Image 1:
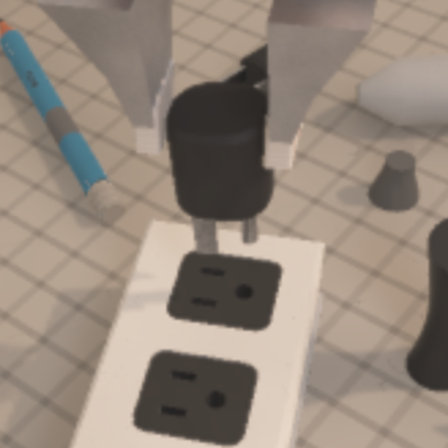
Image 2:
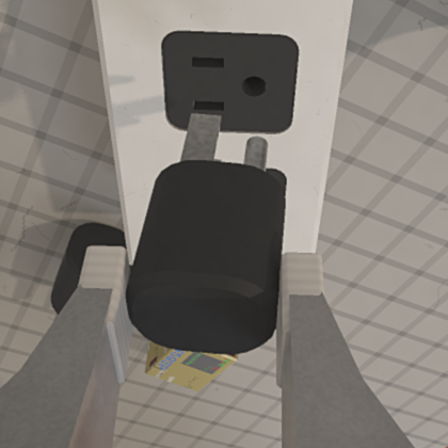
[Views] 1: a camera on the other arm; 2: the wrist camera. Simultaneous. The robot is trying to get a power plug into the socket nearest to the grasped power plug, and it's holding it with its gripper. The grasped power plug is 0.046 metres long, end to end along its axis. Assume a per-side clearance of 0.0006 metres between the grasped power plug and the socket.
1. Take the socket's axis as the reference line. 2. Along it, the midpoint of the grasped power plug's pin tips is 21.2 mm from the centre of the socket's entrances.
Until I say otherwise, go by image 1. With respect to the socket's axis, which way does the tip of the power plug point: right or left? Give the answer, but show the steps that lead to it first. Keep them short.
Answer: Tip at (229, 238)
30 mm back along its center line: (222, 157)
If it were straight, that would be at (231, 156)
The difference has a component of 9.1 px left
At about 3.83 px/mm, that's 9.1 / 3.83 = 2.4 mm
Its tail end leans asin(2.4 / 30) = 5° that way, so its tip points right
Answer: Right
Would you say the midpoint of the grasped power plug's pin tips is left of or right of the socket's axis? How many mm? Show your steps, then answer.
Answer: Tip at (229, 238), socket at (224, 289)
Gap along the axis ≈ 21.2 mm
Pushed straight in, it lands at (228, 287)
Its miss has a component of 3.8 px right
Scale that way ≈ 3.29 px/mm
Offset = 3.8 / 3.29 = 1.2 mm
Answer: 1.2 mm right
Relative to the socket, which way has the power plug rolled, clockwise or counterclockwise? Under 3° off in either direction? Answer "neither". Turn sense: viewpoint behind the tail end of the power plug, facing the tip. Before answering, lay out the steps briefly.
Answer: Across its tip, its midline runs from (201, 235) to (257, 240)
Matched to the socket, that would run from (201, 235) to (257, 240)
So it's rolled about 0°
Answer: neither
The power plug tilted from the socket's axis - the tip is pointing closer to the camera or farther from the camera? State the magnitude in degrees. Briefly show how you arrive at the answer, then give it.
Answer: If it were straight, the power plug would be seen about 45° from end-on
It's seen about 44° from end-on
Its tail end leans 45 - 44 = 1° closer to the camera, so its tip points farther from the camera
Answer: 1° farther
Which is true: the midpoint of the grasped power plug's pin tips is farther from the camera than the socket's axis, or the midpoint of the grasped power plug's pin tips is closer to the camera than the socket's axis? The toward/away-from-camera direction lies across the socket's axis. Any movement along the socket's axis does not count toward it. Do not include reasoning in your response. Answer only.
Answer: Farther
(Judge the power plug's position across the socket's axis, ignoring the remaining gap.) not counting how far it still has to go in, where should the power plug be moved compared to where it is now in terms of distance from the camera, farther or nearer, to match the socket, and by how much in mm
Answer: nearer, 0.6 mm
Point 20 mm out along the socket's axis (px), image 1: (225, 242)
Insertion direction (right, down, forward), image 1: [0.08, 0.59, 0.80]
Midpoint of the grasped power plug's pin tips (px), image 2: (230, 140)
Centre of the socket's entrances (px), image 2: (229, 85)
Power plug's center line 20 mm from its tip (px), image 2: (218, 208)
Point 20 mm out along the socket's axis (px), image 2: (226, 139)
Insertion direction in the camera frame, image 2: [0.01, -0.69, 0.72]
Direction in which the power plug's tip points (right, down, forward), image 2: [0.09, -0.71, 0.70]
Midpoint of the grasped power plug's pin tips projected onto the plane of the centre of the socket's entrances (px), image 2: (233, 82)
